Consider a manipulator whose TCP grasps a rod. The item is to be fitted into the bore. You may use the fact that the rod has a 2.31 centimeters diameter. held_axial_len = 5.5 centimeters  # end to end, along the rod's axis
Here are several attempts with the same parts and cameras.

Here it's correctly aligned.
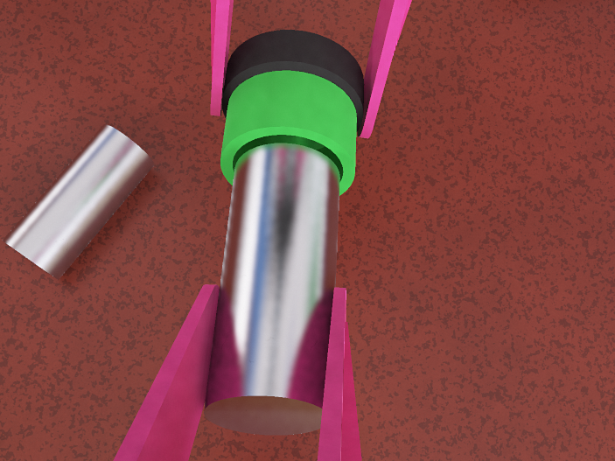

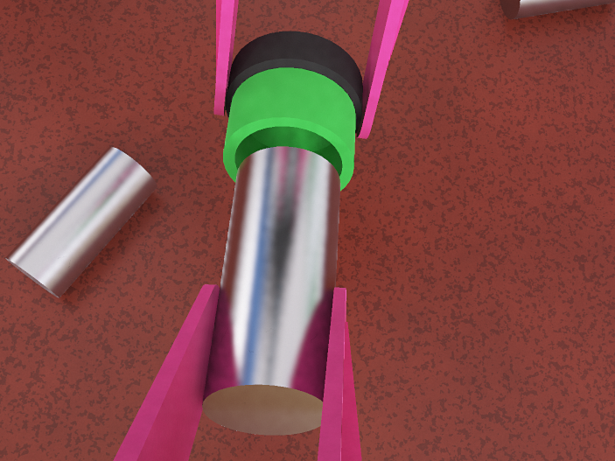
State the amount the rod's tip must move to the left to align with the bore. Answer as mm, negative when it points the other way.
0
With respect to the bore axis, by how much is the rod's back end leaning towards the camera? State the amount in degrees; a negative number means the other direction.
0.1

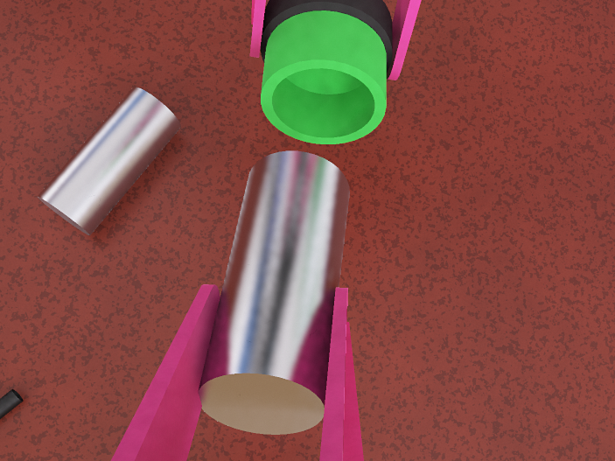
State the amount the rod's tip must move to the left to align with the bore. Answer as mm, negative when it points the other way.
-4
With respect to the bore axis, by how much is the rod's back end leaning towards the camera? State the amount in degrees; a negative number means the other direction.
8.6

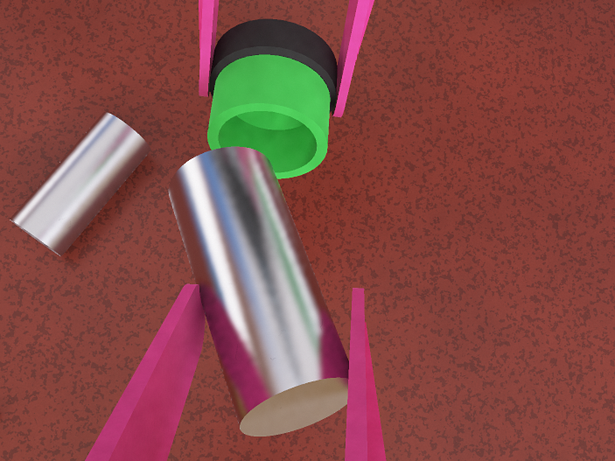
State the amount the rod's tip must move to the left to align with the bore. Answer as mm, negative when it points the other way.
-9

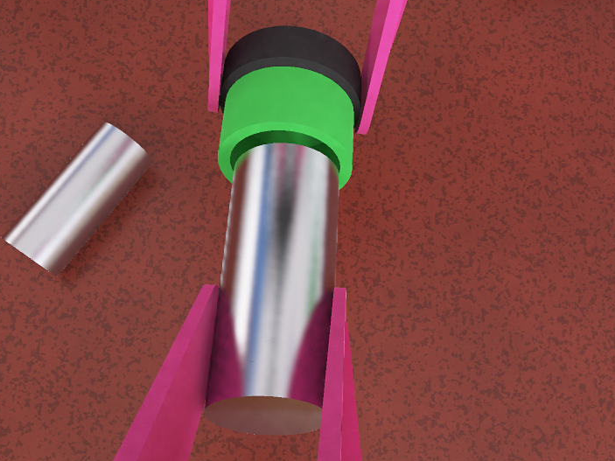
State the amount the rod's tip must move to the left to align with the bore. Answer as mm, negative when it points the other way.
1
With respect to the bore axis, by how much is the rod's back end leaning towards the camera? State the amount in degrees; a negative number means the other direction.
0.0

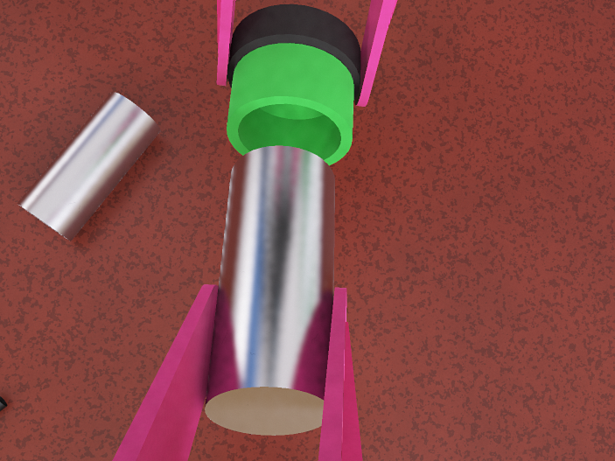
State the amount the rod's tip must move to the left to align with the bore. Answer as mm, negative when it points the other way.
-1
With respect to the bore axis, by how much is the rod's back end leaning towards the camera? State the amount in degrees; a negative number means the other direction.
6.6

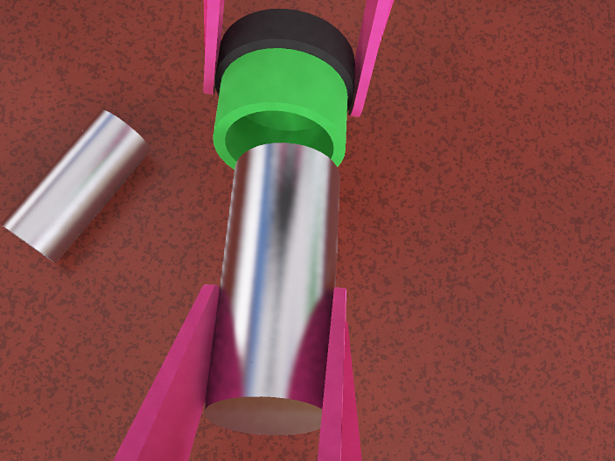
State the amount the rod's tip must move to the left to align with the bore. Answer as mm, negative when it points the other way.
2
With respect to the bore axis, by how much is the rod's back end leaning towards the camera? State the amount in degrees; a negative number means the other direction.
-0.2

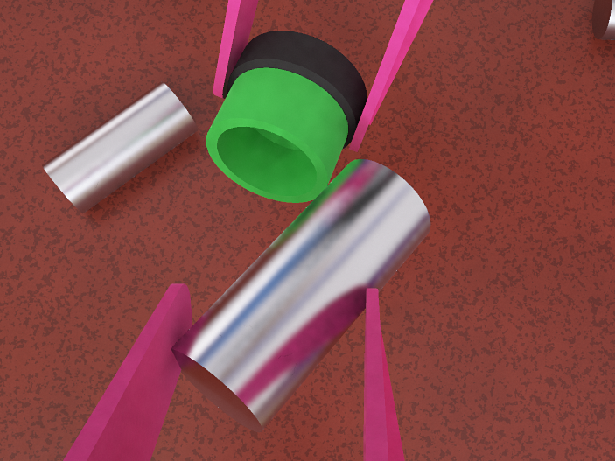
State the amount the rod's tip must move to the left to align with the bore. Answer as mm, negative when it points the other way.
28
